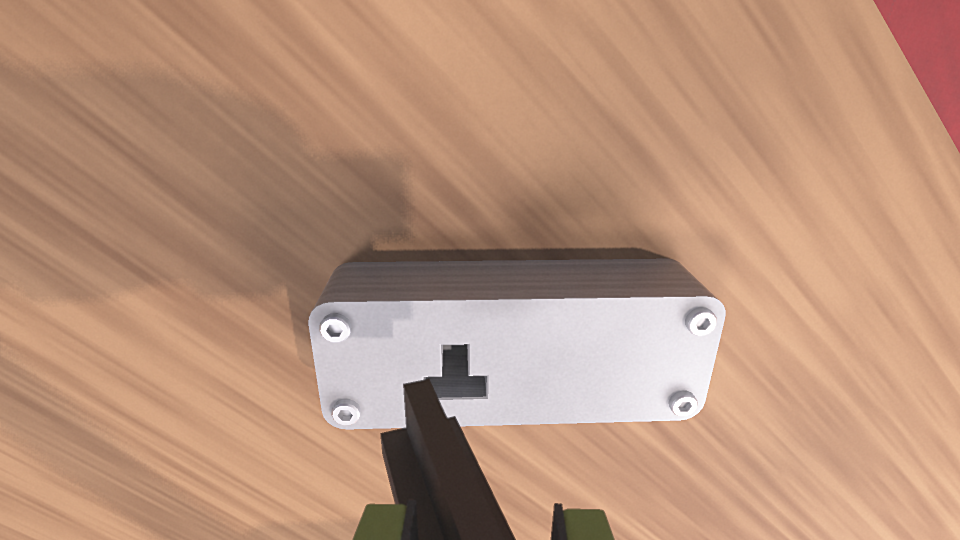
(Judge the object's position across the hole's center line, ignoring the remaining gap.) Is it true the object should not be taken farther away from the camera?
No
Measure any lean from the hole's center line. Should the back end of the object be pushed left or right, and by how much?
Left, 17°
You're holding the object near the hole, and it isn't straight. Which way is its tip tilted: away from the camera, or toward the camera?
away
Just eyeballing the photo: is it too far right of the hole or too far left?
It's too far left.
